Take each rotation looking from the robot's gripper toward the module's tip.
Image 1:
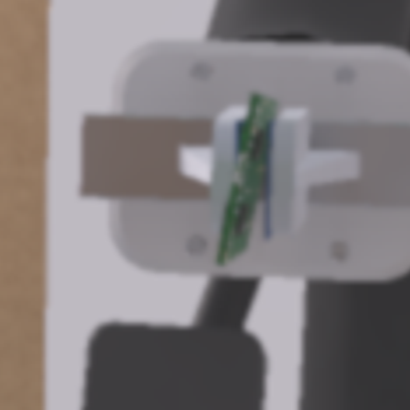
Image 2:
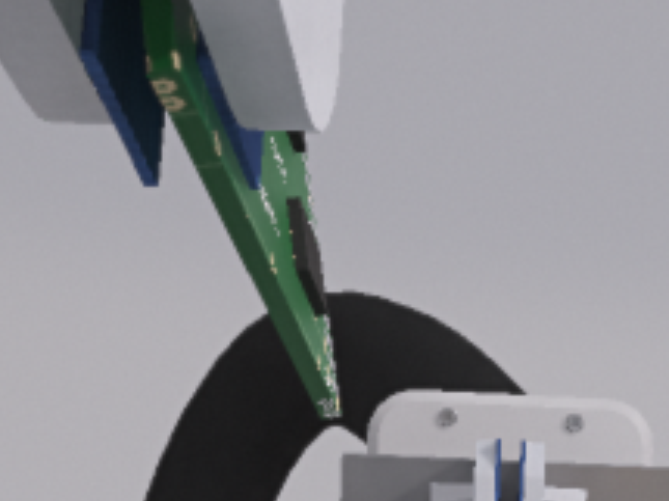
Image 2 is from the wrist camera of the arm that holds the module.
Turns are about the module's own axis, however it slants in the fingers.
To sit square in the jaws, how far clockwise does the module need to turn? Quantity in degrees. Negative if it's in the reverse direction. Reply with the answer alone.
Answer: +10
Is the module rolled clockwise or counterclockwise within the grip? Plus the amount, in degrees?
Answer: counterclockwise, 10 degrees
